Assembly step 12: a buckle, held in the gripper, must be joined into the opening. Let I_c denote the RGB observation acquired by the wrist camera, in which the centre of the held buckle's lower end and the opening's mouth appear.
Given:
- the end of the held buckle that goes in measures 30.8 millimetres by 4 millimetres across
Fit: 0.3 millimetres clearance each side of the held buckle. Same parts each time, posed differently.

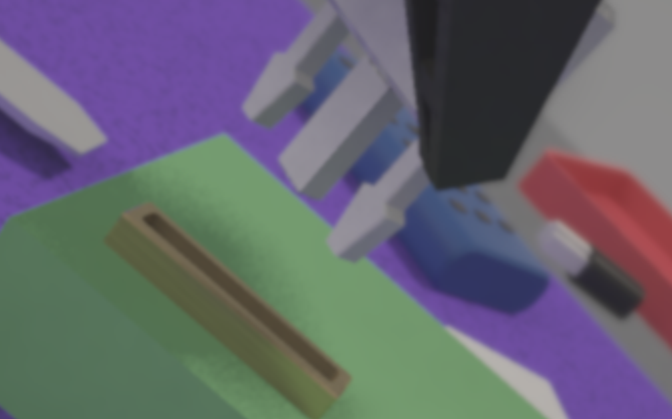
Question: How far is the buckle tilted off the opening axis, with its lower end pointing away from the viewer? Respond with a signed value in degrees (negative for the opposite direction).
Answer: 0

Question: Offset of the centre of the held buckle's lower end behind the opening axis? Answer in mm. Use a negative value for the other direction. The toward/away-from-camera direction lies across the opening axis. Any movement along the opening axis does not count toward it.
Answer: +3
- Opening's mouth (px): (243, 297)
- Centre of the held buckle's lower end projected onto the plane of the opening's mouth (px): (227, 271)

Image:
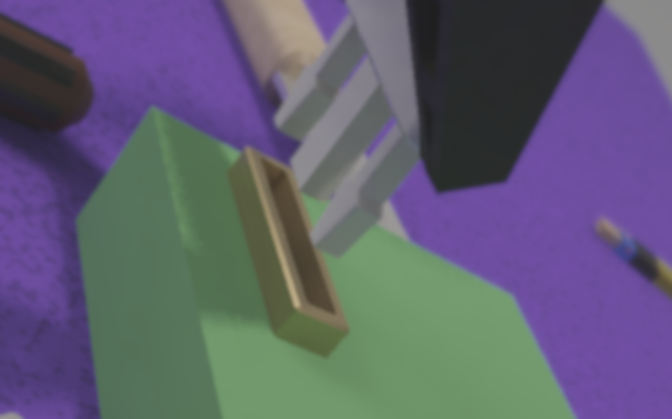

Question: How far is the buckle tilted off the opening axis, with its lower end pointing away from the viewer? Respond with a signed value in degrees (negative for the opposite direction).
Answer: +3

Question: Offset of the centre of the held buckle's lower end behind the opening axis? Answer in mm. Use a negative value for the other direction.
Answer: +1
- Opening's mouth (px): (296, 231)
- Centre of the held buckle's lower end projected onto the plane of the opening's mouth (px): (280, 216)

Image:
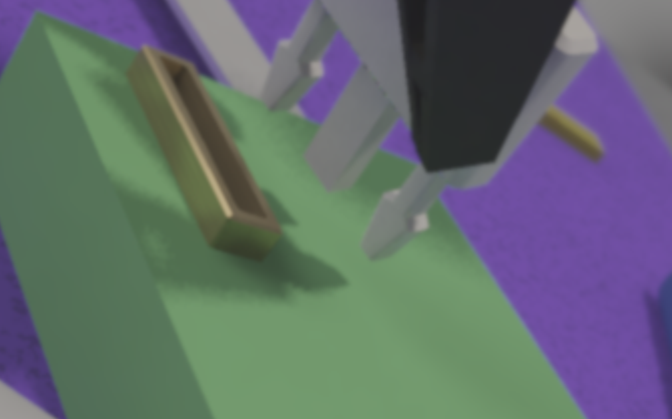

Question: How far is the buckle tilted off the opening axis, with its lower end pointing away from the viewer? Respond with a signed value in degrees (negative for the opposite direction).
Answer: +18

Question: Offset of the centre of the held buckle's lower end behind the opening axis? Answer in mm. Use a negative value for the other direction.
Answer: +3
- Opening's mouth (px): (210, 133)
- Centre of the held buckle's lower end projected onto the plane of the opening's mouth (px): (310, 194)
